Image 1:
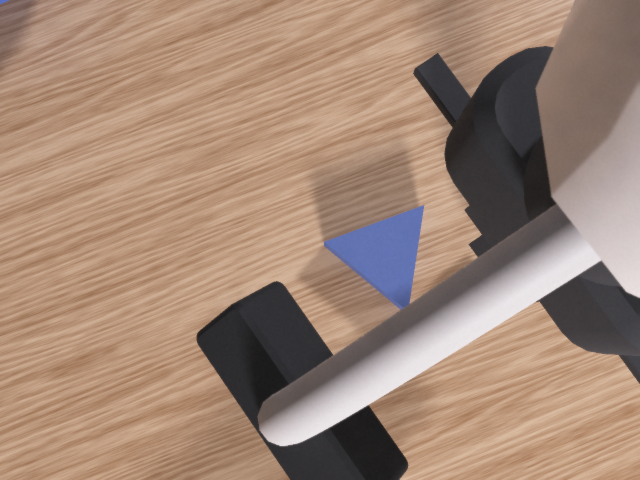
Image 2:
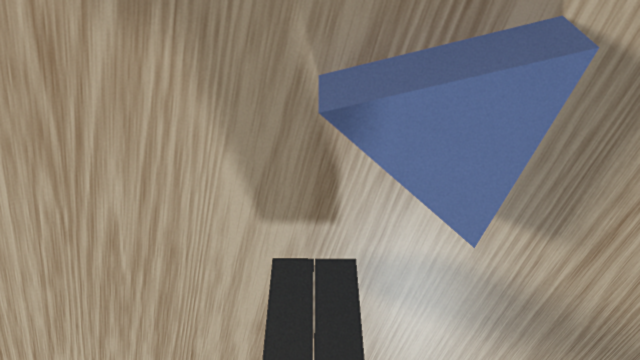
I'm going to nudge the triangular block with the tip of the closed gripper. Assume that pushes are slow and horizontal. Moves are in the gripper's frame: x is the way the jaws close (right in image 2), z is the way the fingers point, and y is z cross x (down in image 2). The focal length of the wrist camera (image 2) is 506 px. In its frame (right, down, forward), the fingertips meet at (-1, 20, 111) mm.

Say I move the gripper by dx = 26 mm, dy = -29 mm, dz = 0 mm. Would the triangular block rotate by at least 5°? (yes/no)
yes
